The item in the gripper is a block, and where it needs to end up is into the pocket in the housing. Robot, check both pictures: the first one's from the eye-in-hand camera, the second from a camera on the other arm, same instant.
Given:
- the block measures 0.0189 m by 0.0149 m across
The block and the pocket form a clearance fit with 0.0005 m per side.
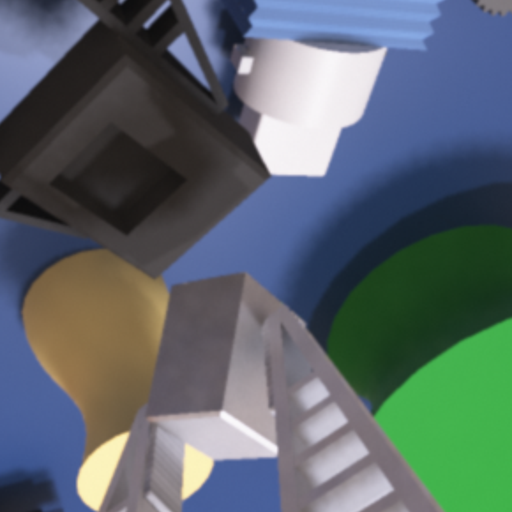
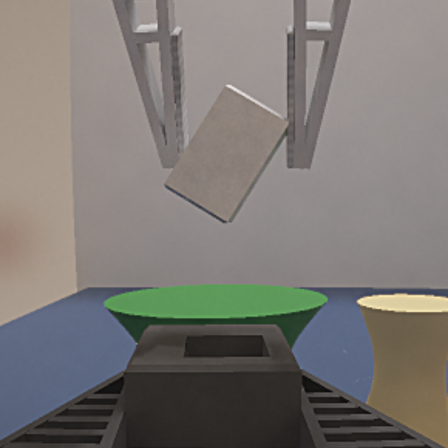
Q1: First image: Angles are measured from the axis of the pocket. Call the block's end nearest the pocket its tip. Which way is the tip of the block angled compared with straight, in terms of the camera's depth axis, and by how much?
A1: Toward the camera, 15°
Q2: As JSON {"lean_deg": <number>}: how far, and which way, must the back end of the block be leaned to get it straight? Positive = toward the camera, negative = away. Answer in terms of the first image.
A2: {"lean_deg": 15}
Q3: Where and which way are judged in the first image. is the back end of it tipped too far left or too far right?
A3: left
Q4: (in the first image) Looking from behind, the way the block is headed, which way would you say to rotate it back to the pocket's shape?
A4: Counterclockwise.
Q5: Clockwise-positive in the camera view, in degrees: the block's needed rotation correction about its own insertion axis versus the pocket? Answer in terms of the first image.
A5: -5°
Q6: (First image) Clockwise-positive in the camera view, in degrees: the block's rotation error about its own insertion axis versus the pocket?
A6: 5°
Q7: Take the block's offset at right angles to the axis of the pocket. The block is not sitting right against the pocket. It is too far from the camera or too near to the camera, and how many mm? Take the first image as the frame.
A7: Too far from the camera, by 11.8 mm.
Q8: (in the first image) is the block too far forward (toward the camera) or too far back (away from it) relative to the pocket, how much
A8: too far back, 11.8 mm
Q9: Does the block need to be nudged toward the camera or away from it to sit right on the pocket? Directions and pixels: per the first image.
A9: Toward it
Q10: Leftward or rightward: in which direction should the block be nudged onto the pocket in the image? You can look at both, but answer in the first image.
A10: Leftward
